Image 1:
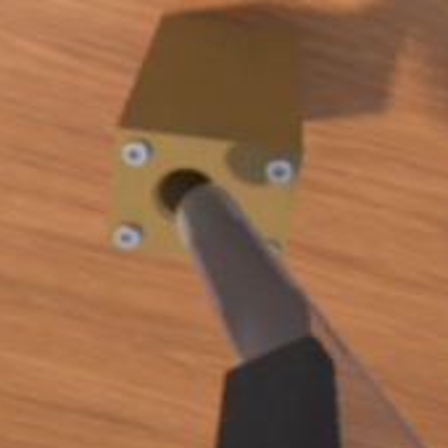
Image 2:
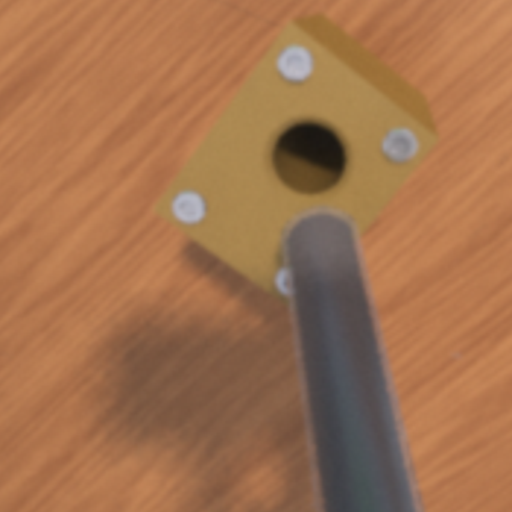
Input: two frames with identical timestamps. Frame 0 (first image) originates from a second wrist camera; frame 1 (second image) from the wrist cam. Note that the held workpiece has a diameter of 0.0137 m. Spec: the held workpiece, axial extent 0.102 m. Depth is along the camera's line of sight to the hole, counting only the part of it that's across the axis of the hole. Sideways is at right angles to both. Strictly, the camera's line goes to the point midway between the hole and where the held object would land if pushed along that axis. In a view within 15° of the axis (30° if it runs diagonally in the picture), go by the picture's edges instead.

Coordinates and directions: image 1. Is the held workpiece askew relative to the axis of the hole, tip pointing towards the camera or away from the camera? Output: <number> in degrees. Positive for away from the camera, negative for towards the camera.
+27

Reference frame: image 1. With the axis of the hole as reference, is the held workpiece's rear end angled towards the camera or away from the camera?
Towards

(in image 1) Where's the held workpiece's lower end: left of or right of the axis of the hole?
Right

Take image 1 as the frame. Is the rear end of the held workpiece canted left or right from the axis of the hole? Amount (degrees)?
Right, 12°

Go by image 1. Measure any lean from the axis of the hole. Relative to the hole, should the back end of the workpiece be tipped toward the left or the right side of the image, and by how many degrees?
Toward the left side, 12 degrees

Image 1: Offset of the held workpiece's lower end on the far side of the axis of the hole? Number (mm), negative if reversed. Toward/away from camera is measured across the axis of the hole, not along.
-9

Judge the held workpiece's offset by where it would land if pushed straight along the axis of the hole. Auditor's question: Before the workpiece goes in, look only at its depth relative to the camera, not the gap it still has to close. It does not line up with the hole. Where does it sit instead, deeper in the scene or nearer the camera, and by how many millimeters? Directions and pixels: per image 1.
Nearer the camera, 9 mm
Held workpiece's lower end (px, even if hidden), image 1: [206, 214]
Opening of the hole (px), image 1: [186, 196]
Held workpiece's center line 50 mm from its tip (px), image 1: [262, 309]
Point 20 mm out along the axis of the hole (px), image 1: [173, 259]
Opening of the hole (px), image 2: [308, 160]
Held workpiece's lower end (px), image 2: [318, 231]
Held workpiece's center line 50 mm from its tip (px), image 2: [367, 496]
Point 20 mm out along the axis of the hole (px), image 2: [295, 185]
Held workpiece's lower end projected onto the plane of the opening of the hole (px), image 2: [326, 208]
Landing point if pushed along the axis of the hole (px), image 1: [212, 170]

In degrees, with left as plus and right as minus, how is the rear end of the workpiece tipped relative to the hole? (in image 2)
-21°
